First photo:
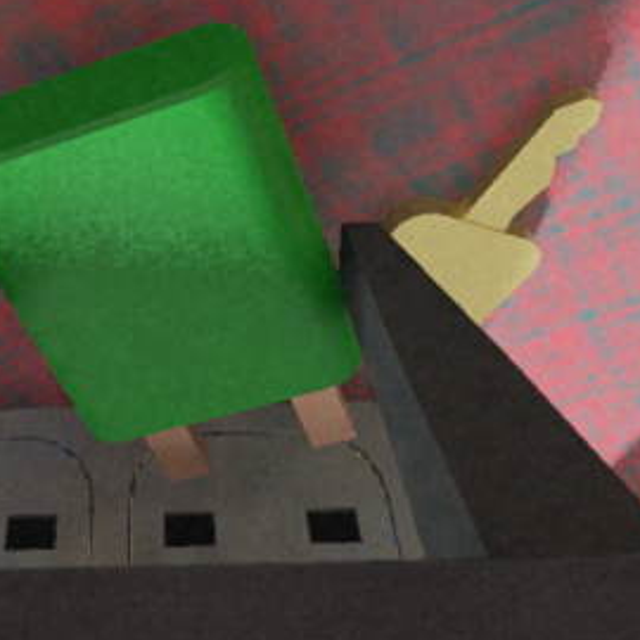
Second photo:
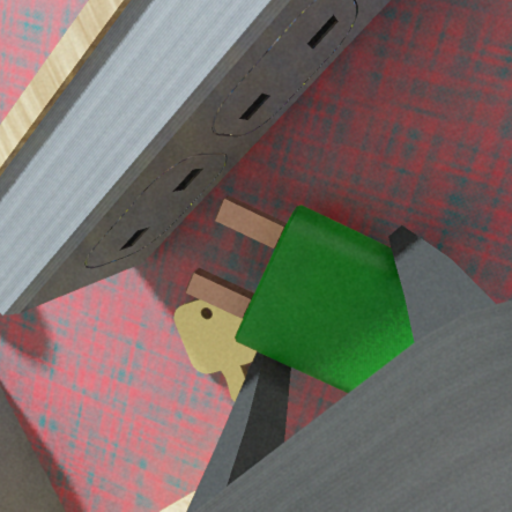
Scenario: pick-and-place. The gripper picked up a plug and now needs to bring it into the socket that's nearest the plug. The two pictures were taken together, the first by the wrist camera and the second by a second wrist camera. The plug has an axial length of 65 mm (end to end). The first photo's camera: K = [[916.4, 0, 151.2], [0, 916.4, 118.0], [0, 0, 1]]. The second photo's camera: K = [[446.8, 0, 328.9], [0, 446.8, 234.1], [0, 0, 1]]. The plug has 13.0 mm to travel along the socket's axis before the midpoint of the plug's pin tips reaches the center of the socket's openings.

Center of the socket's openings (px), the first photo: [261, 527]
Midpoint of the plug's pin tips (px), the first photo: [261, 451]
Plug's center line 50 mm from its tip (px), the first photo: [132, 194]
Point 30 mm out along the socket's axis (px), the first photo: [271, 416]
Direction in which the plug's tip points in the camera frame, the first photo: [0.37, 0.80, 0.47]
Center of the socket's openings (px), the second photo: [160, 210]
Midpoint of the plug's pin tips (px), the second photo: [205, 244]
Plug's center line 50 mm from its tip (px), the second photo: [377, 325]
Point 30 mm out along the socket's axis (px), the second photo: [241, 298]
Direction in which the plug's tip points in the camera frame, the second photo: [-0.90, -0.43, -0.05]
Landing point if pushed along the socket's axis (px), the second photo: [171, 207]
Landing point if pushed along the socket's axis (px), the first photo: [257, 496]
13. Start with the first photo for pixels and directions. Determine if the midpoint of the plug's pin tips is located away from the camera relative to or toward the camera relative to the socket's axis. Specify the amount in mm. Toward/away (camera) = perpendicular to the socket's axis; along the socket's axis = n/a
Away, 4.8 mm
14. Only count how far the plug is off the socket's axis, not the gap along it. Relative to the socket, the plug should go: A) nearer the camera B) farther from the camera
A
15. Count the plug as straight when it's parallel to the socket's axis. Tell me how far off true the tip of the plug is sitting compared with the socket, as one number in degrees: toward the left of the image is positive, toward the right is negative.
-22°
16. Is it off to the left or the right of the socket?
left
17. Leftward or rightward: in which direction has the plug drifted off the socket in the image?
Leftward
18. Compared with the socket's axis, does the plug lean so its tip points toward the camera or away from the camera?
Toward
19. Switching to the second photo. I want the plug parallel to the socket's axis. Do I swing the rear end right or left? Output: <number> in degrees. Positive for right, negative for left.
-22
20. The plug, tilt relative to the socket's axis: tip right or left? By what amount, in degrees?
Left, 22 deg
